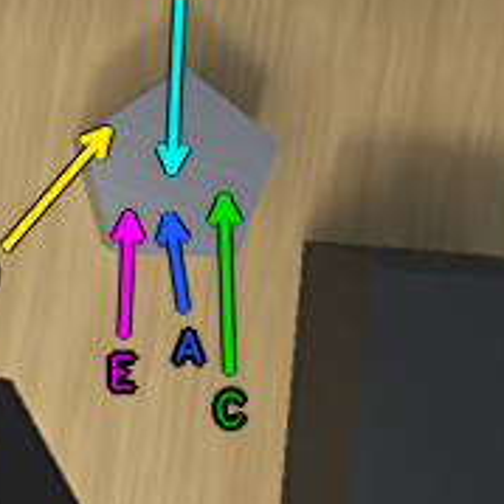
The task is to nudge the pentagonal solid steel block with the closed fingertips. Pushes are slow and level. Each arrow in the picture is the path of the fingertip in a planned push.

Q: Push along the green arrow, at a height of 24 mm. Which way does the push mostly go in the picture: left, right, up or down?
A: up

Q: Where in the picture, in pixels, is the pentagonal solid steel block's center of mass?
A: (168, 171)

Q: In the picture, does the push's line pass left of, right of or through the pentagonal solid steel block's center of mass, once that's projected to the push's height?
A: Right of it

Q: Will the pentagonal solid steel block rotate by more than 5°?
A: Yes
